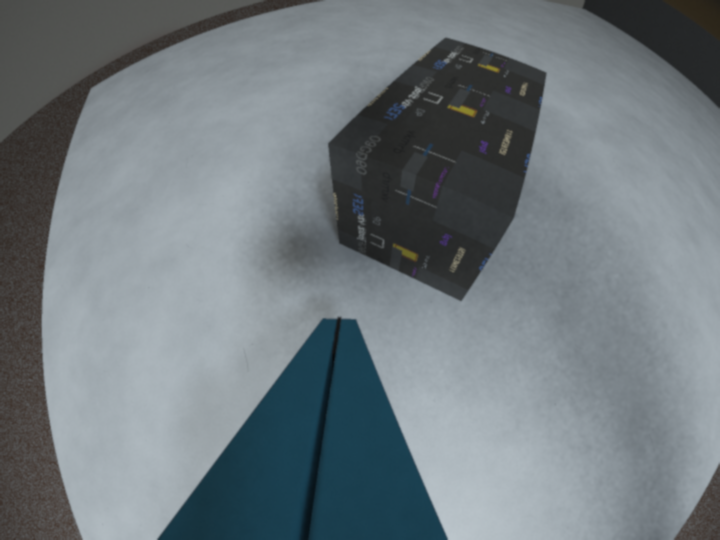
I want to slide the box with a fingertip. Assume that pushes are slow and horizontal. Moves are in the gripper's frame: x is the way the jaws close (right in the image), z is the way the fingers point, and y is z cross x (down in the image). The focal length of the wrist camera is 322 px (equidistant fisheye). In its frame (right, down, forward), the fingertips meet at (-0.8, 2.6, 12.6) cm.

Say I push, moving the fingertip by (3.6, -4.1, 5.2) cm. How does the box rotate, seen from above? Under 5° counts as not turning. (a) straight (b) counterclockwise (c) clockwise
a

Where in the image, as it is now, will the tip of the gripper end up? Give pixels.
(417, 206)

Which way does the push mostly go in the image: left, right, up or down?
up

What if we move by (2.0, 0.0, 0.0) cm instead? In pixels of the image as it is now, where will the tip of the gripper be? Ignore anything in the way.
(390, 335)

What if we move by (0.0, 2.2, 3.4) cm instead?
(346, 332)

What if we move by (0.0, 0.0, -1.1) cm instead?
(337, 352)
